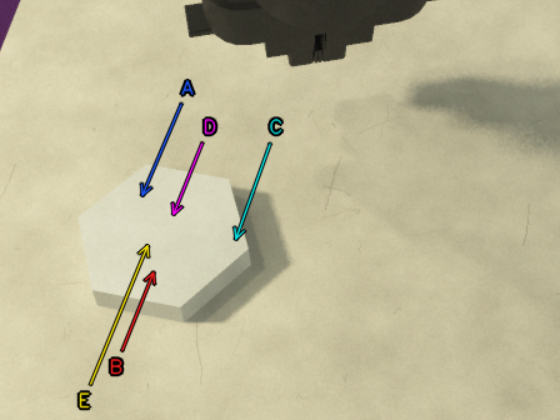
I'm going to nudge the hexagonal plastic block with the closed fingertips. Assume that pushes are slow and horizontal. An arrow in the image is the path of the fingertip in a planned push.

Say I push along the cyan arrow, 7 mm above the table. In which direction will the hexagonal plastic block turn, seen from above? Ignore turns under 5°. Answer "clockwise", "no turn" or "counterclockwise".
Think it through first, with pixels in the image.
The push goes from (270, 143) to (236, 238).
In the image, it goes mostly down.
The center of mass is at (164, 240).
The push's line passes right of the center of mass.
Pushing down, right of the center of mass, turns it clockwise.
Answer: clockwise
